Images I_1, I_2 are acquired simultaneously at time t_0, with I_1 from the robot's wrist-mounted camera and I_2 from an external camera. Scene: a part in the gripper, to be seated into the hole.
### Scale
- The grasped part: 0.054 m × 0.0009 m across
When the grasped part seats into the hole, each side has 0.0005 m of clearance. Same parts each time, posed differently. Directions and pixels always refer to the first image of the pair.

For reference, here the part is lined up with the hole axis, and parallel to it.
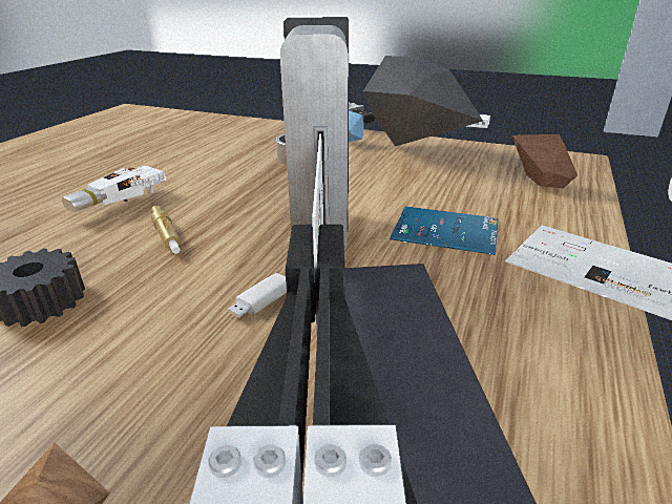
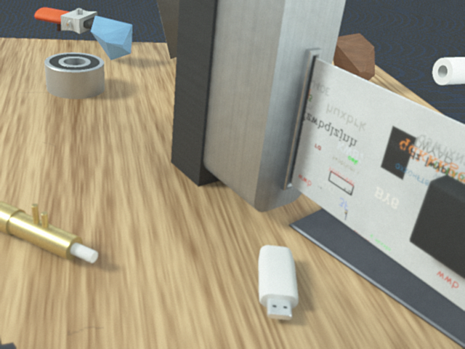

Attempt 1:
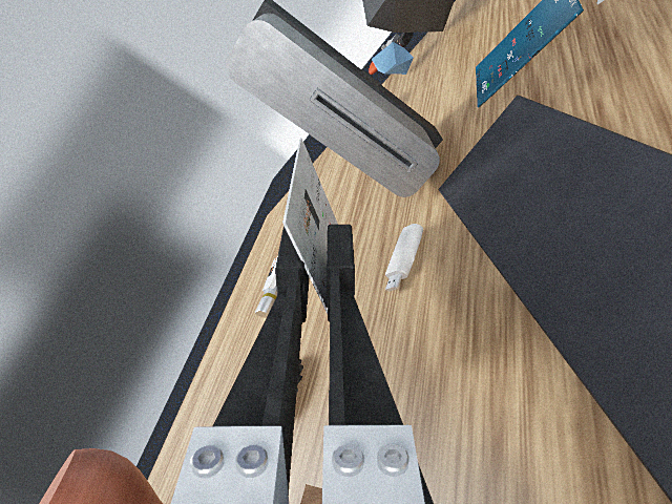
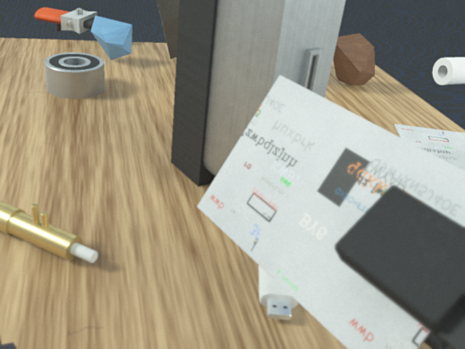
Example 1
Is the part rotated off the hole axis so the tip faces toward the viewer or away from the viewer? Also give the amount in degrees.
0°
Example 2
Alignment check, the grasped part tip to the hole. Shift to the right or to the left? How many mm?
22 mm right
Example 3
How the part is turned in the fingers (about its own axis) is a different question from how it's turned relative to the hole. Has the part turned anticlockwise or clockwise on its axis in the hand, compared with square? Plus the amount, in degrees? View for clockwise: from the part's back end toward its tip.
20° anticlockwise
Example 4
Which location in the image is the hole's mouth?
(365, 133)

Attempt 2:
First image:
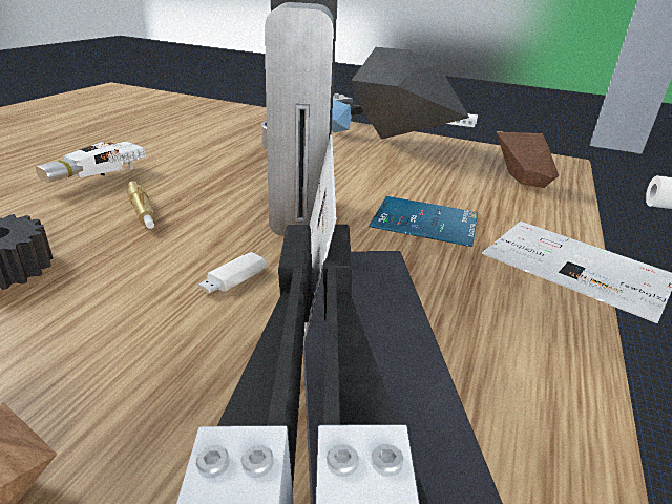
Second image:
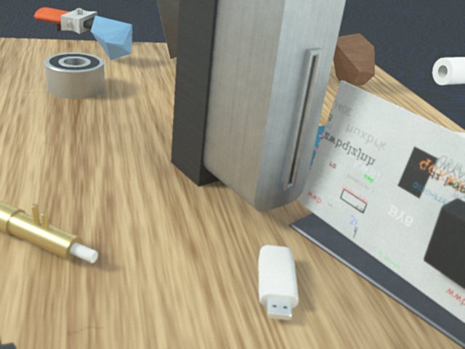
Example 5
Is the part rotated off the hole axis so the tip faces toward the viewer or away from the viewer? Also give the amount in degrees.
0°
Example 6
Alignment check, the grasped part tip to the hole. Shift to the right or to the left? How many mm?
10 mm left
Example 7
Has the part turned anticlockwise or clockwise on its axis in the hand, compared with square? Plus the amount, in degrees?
14° clockwise
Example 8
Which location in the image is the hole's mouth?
(301, 167)
